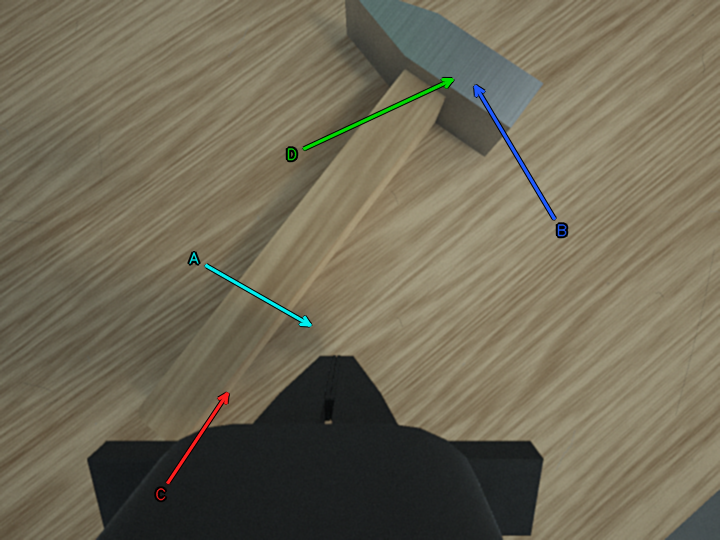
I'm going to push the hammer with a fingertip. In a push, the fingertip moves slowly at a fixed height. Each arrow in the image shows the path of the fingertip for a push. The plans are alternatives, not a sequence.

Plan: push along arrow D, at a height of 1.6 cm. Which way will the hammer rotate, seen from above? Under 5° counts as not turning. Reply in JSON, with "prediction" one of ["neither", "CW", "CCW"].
{"prediction": "CCW"}

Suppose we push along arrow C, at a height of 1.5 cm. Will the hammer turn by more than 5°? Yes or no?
No
